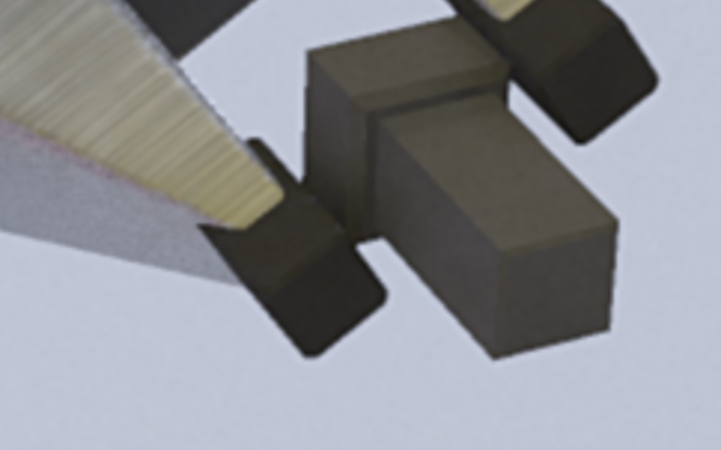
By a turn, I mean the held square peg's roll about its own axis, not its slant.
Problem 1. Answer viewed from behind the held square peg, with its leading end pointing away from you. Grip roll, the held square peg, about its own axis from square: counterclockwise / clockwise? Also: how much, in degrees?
31° counterclockwise
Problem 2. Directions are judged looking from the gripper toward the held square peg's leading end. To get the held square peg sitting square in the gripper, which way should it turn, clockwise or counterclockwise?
Clockwise
